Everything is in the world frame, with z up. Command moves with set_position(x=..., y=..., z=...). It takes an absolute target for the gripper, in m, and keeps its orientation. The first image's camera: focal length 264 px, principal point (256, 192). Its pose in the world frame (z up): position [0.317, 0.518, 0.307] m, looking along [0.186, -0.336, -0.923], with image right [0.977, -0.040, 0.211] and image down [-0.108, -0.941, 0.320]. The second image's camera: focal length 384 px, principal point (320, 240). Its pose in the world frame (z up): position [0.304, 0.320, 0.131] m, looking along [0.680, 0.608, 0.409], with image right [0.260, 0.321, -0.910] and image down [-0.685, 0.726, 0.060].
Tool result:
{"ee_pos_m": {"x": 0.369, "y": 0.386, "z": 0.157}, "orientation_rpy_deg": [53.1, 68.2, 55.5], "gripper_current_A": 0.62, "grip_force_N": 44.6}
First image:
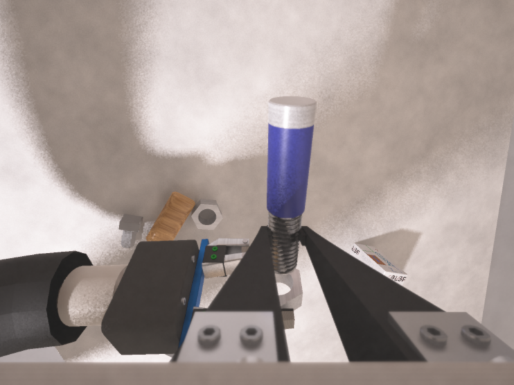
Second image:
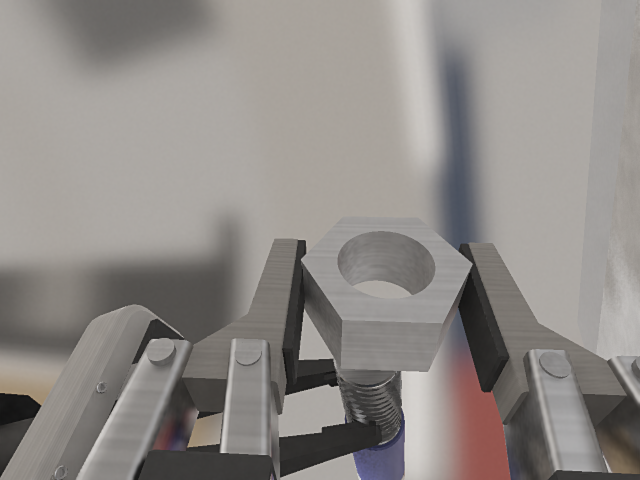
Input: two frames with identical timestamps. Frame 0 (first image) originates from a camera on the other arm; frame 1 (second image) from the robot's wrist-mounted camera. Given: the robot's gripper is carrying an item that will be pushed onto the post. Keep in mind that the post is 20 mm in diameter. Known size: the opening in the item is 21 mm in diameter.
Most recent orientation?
[53.1, 68.2, 55.5]
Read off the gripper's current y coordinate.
0.386 m
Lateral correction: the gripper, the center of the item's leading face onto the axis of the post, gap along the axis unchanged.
set_position(x=0.369, y=0.385, z=0.162)
